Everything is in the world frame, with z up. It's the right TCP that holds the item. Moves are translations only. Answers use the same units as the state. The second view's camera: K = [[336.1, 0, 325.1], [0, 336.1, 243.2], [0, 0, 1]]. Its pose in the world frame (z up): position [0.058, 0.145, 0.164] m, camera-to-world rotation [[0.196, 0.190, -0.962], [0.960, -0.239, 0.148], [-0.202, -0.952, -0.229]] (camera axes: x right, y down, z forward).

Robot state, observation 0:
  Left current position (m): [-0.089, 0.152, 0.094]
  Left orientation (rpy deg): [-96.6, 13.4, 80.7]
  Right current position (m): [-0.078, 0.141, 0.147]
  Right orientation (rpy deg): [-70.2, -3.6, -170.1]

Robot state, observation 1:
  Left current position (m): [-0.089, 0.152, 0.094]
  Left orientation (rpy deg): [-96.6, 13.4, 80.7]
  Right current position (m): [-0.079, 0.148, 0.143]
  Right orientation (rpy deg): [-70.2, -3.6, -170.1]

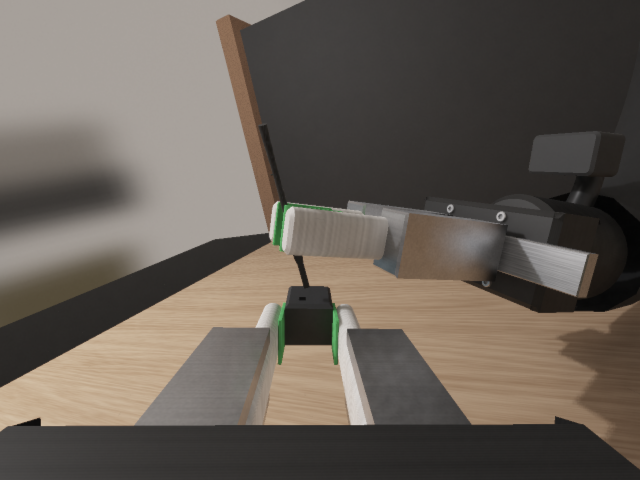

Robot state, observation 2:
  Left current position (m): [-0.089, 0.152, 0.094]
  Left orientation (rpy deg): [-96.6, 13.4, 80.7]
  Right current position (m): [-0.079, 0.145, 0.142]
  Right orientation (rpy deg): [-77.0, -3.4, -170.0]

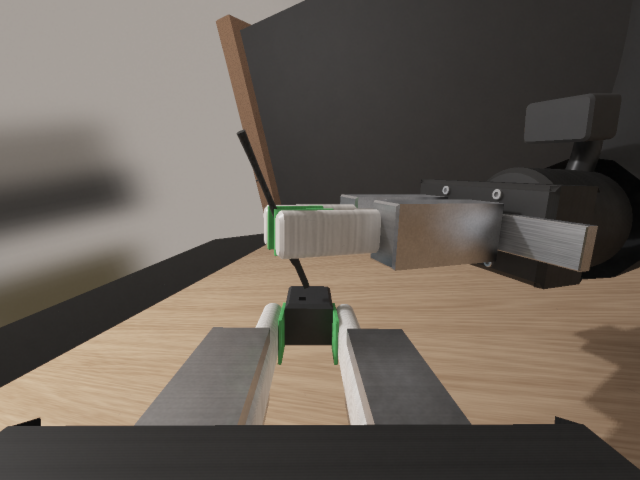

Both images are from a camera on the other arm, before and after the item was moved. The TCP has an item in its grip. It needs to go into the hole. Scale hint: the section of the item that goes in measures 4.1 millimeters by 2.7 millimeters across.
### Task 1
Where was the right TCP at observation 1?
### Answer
[-0.079, 0.148, 0.143]
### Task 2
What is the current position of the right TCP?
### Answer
[-0.079, 0.145, 0.142]
